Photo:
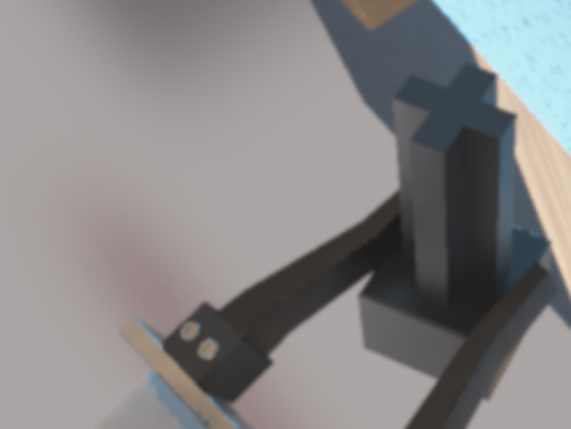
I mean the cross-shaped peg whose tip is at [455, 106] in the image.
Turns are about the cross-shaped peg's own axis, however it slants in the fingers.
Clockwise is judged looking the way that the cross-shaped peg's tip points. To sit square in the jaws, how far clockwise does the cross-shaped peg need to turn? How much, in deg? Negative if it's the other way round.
-20

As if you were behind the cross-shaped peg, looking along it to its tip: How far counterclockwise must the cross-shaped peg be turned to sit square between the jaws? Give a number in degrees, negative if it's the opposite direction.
20

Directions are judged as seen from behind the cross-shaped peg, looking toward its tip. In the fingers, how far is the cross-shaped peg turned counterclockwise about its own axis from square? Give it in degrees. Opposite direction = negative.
-20

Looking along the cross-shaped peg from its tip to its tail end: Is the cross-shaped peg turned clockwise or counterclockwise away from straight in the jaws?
counterclockwise
